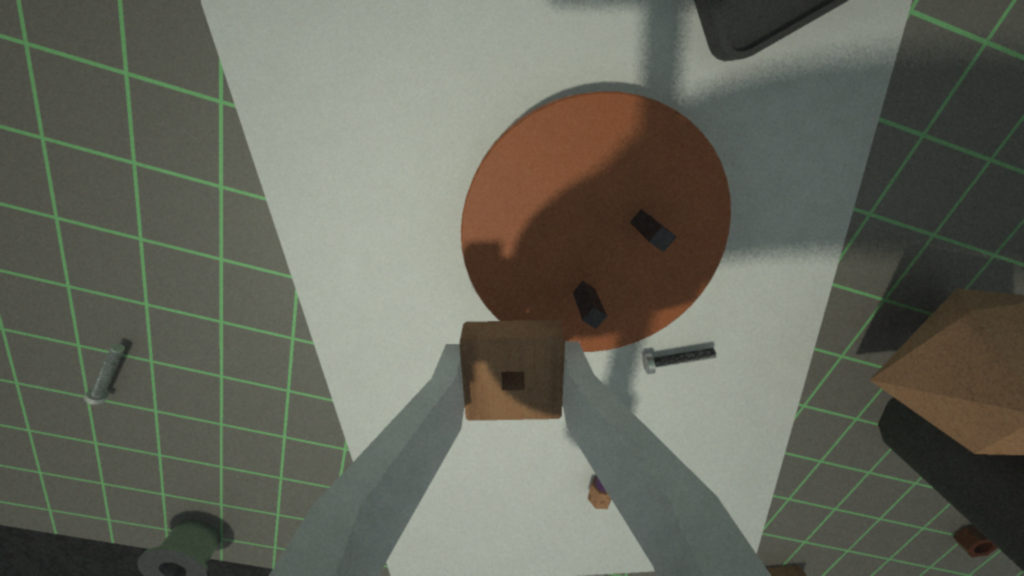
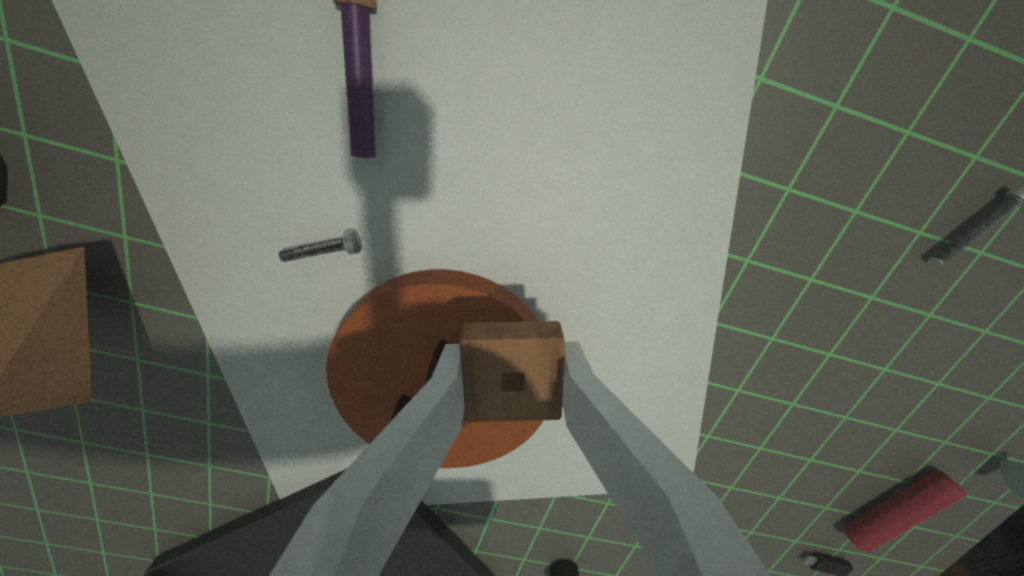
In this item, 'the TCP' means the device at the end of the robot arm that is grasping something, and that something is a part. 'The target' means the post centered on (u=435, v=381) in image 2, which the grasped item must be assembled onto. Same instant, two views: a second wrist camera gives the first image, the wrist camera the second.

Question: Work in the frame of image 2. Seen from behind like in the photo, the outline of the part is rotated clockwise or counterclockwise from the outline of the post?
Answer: counterclockwise
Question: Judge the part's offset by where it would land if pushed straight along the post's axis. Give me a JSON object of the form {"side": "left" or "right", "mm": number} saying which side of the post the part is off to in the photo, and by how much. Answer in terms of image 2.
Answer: {"side": "right", "mm": 31.1}
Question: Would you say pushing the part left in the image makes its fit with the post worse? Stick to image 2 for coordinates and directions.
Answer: No
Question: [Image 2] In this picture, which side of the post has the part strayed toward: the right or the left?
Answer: It has strayed toward the right.
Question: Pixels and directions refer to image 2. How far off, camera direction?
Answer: 20.0 mm too close to the camera.
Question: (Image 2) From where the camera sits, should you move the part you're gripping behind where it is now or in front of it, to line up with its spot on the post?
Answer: Behind
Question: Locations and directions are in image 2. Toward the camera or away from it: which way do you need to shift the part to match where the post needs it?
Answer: Away
